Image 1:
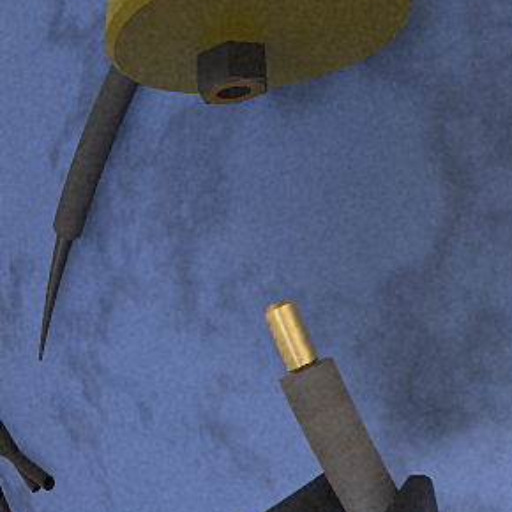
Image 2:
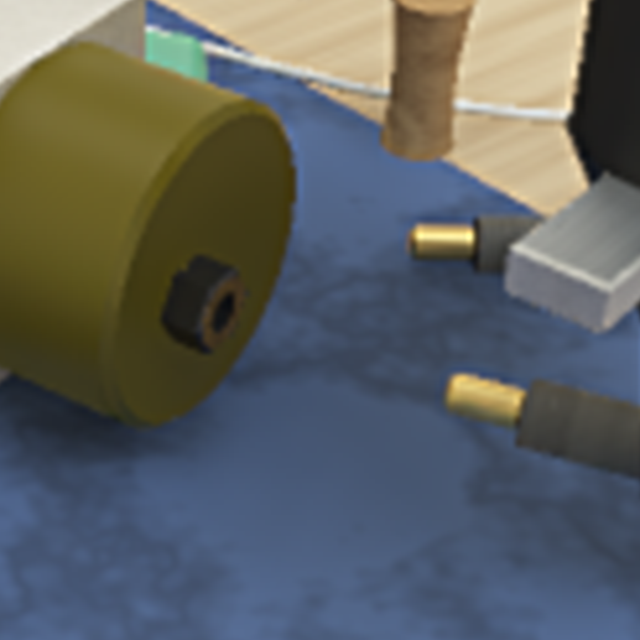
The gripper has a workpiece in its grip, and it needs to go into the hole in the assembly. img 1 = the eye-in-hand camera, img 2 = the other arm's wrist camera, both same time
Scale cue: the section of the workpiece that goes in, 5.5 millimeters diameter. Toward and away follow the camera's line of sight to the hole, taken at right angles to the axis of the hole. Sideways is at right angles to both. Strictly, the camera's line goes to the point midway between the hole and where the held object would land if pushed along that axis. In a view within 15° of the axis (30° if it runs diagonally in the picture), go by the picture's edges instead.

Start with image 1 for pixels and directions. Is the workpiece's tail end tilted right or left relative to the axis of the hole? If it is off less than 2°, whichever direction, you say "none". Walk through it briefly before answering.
Leading end at (277, 303)
30 mm back along its center line: (357, 474)
If it were straight, that would be at (326, 479)
The difference has a component of 29.6 px right
At about 5.83 px/mm, that's 29.6 / 5.83 = 5.1 mm
Its tail end leans asin(5.1 / 30) = 10° that way, so its leading end points left
Answer: Right
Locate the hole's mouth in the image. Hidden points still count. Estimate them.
(233, 92)
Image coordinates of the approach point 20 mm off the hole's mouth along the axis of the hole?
(246, 214)
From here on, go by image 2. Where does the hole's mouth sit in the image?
(223, 312)
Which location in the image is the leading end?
(447, 391)
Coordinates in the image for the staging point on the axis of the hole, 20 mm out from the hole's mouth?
(345, 362)
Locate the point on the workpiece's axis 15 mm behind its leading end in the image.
(555, 420)
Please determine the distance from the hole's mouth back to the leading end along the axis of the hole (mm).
34.5 mm
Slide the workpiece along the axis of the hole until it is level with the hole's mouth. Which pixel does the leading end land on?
(234, 304)
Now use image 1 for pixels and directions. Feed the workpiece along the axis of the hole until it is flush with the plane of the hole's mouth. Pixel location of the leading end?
(248, 87)
